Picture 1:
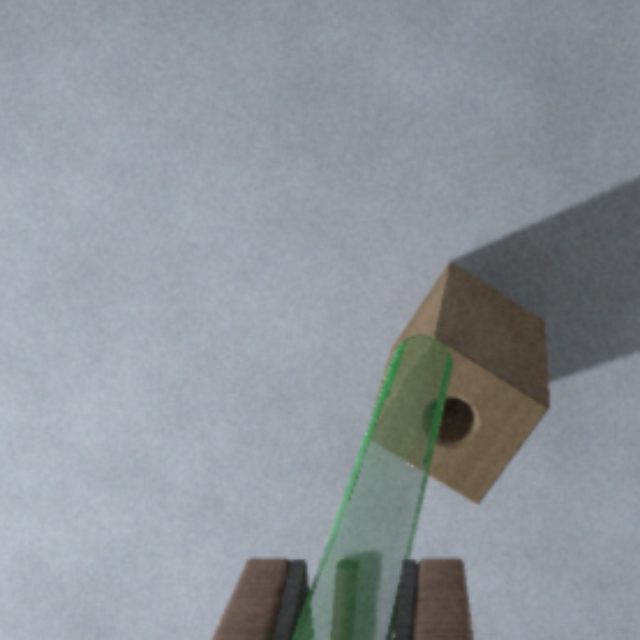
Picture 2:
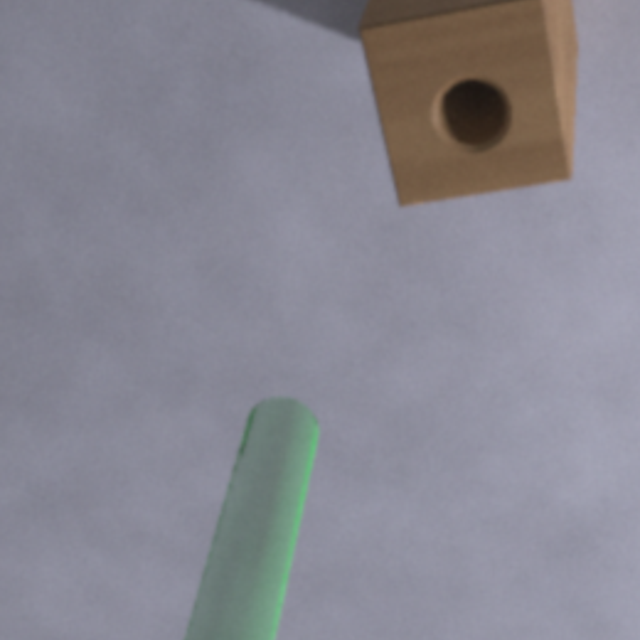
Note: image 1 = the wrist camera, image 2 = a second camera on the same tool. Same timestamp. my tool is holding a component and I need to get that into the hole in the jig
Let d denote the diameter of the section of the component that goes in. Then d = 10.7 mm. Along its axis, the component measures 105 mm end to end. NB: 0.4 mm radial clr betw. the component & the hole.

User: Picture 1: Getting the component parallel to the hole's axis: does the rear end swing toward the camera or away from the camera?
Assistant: Toward
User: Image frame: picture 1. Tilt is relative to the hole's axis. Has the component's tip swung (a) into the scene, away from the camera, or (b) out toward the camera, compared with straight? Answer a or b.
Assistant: b
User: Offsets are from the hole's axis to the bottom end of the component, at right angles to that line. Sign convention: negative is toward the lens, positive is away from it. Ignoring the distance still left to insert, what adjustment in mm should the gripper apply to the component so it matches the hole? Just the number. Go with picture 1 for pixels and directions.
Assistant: 33.7
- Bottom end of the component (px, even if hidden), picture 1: (423, 361)
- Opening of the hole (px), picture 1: (450, 421)
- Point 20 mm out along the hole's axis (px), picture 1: (445, 455)
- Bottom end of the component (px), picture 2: (283, 424)
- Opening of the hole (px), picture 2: (471, 114)
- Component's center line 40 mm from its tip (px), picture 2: (239, 599)
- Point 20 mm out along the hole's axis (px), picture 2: (462, 164)
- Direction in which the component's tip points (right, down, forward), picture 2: [0.09, -0.63, 0.77]
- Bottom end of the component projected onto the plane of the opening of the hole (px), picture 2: (338, 249)
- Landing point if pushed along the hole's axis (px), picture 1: (442, 277)
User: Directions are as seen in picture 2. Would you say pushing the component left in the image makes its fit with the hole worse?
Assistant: Yes
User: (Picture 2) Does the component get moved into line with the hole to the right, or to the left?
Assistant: right
